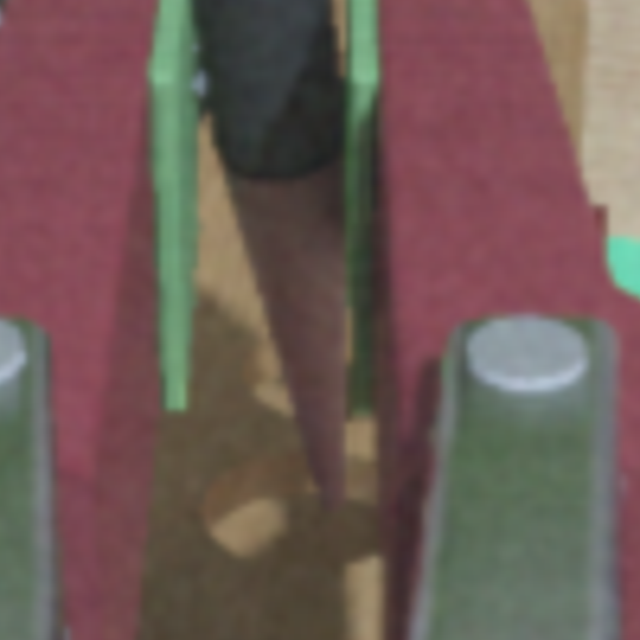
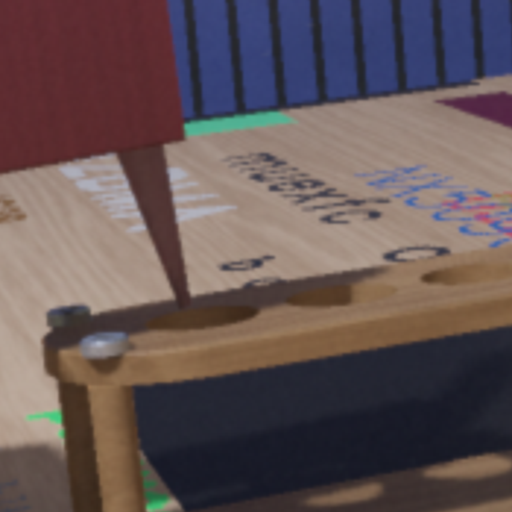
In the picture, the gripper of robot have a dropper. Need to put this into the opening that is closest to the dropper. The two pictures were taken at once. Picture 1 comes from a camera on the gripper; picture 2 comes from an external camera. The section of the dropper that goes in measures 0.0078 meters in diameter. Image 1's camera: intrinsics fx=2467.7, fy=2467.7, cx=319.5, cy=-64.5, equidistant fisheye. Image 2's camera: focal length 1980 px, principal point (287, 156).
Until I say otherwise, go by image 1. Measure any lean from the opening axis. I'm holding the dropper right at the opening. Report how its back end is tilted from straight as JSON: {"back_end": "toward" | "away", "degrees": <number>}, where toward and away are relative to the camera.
{"back_end": "toward", "degrees": 8}
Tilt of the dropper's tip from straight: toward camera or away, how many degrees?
Away, 8°
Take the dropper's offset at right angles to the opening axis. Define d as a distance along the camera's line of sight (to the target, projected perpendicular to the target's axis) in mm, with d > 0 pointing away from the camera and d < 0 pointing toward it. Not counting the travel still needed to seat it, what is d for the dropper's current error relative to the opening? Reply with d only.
-2.6
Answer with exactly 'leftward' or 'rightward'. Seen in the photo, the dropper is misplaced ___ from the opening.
rightward
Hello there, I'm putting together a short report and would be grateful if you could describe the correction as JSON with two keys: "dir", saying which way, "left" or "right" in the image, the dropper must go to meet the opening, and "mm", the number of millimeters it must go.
{"dir": "left", "mm": 1.5}
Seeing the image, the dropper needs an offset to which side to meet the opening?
The left
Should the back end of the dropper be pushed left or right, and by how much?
Right, 6°
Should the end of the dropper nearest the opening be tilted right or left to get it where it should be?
left
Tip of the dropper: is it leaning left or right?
Right.
